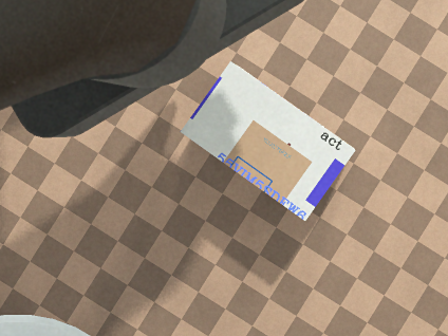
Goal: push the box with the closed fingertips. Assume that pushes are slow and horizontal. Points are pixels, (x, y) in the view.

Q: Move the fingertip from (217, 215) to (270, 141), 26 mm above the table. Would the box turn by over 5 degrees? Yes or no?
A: No
